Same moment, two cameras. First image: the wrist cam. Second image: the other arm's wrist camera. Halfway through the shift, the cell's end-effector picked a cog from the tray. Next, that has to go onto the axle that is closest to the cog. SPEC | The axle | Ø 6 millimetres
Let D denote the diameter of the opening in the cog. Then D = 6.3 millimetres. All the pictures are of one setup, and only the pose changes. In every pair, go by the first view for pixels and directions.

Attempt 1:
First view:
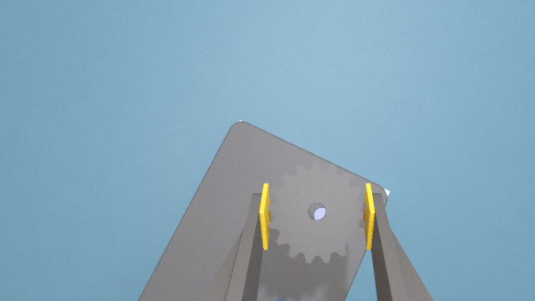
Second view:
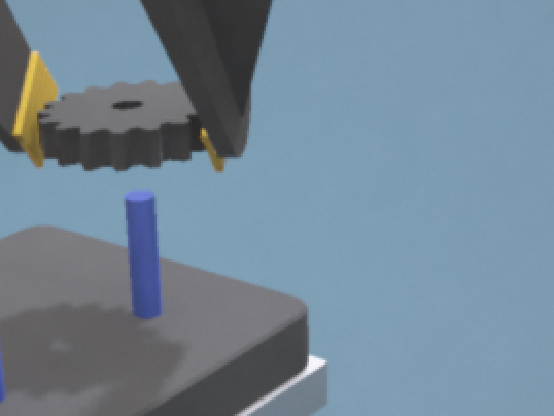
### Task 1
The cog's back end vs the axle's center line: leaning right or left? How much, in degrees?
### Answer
0°
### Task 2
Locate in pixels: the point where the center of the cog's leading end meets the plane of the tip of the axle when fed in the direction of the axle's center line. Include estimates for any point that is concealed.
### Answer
(317, 211)
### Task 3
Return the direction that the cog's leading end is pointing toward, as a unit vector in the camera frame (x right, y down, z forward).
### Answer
[0.00, 0.22, 0.98]
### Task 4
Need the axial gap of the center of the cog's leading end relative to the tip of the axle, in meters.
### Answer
0.0107

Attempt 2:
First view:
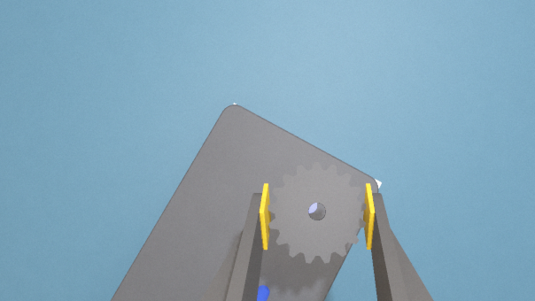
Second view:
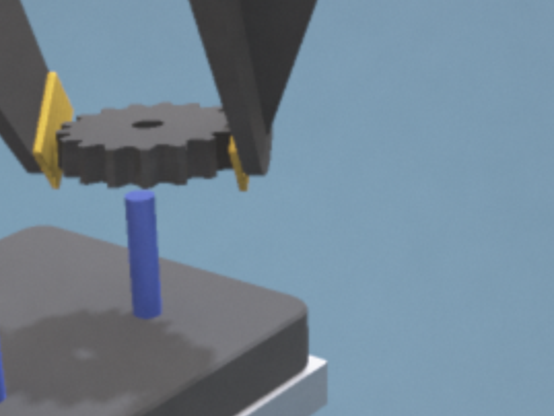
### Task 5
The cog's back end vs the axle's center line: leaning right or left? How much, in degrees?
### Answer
0°
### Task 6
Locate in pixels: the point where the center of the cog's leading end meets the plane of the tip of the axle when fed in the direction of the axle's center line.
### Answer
(317, 210)
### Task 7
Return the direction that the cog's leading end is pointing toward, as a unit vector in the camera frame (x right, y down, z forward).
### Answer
[0.00, 0.22, 0.98]
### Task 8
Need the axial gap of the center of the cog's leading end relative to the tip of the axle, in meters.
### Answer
0.0078
